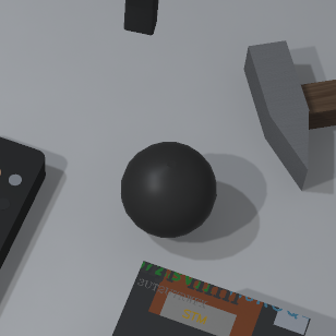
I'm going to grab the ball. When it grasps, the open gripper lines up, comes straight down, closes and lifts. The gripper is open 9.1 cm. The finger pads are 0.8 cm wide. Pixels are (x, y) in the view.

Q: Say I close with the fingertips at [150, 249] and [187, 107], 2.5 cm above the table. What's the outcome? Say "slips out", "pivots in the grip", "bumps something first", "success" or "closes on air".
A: success
